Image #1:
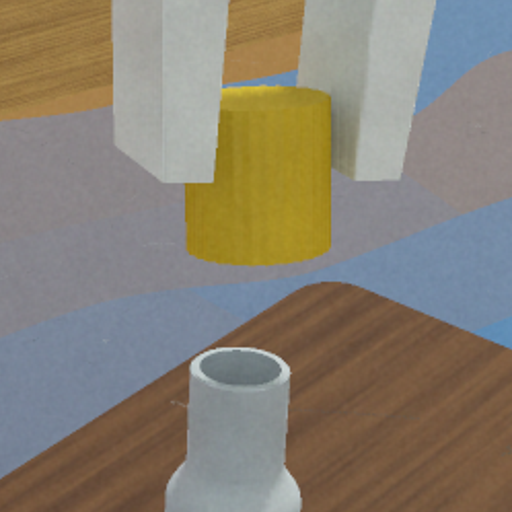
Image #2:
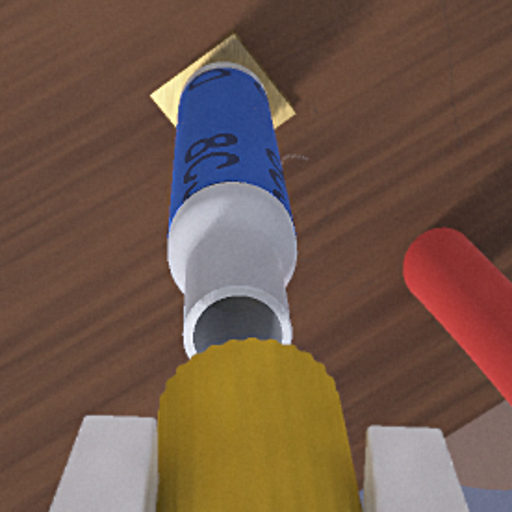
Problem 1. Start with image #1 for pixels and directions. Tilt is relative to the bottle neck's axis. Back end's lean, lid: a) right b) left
b

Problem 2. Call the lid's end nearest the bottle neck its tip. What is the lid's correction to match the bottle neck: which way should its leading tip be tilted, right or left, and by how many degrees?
Left, 4 degrees

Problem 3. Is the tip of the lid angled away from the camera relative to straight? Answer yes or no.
no

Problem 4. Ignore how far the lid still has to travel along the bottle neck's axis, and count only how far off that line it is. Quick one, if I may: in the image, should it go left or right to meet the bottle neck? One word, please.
left

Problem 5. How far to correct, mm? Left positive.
1.4 mm

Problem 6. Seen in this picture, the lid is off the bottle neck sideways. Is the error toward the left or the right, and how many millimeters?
Toward the right, 1.4 mm

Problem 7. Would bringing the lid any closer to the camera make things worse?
Yes

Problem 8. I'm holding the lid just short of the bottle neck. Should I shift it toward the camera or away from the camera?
I should shift it away from the camera.
